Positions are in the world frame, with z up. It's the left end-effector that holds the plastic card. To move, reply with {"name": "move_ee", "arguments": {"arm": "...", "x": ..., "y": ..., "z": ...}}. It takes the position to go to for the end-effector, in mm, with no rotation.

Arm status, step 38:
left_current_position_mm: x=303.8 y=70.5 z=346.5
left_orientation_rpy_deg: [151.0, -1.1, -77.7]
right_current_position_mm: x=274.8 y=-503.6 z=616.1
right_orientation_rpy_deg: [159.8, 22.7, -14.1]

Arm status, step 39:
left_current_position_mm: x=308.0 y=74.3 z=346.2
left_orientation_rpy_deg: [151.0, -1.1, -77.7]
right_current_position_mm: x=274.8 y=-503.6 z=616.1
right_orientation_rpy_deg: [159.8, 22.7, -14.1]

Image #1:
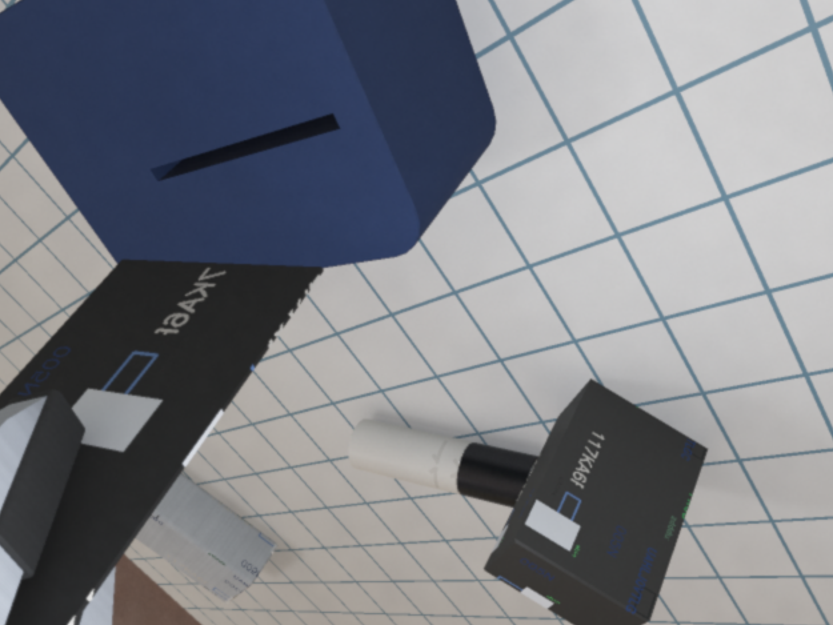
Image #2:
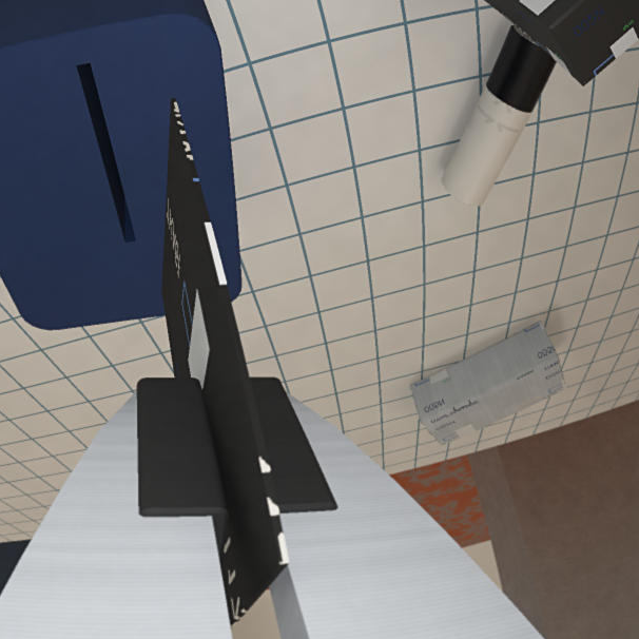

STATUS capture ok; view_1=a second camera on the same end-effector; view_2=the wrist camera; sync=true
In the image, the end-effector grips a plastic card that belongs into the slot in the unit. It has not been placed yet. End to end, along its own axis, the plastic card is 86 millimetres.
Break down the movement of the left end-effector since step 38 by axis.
x=4.2 y=3.8 z=-0.3
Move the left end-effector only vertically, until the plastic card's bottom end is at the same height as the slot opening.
{"name": "move_ee", "arguments": {"arm": "left", "x": 308.0, "y": 74.3, "z": 324.4}}
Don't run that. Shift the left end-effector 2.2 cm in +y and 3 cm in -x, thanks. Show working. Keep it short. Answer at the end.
Now at x=308.0 y=74.3 z=346.2
Move by x=-30.0 y=22.0 z=0.0
x: 308.0 - 30.0 = 278.0
y: 74.3 + 22.0 = 96.3
z: 346.2 + 0.0 = 346.2
Answer: {"name": "move_ee", "arguments": {"arm": "left", "x": 278.0, "y": 96.3, "z": 346.2}}
